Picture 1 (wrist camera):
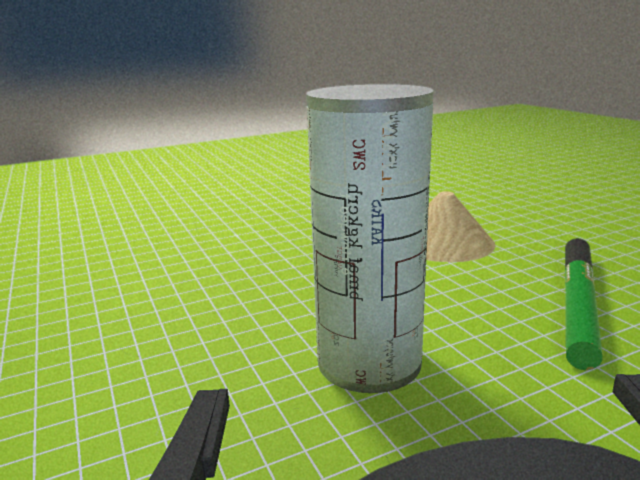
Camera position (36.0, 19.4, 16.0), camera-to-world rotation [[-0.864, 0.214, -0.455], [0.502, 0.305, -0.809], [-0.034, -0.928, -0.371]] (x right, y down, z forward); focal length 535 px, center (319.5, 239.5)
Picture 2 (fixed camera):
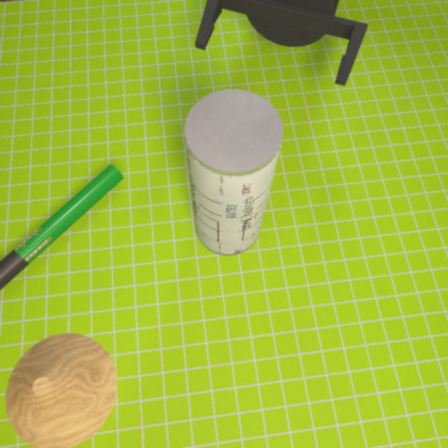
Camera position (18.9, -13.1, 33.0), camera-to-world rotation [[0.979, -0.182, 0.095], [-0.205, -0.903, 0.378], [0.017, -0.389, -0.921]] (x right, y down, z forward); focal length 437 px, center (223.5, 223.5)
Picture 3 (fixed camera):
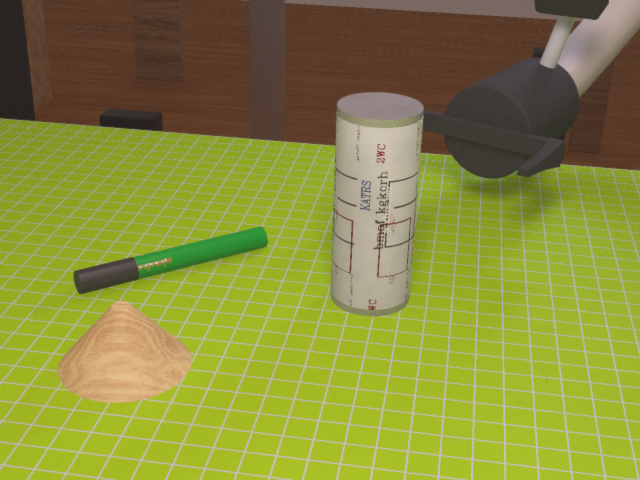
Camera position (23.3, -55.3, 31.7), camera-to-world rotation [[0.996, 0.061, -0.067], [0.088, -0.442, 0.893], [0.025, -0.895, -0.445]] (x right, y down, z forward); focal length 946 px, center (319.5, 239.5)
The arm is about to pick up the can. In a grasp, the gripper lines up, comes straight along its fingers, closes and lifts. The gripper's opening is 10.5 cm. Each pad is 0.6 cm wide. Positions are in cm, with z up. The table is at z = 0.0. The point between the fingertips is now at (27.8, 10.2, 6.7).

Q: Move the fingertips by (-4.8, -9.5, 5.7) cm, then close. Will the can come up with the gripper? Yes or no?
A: Yes

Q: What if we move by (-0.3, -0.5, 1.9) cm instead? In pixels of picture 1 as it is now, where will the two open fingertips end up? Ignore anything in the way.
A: (227, 324) and (616, 309)

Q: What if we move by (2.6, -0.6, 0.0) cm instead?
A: (127, 417) and (529, 403)

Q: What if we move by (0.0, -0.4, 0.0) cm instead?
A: (223, 387) and (597, 374)

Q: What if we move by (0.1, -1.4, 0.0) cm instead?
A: (206, 371) and (563, 358)
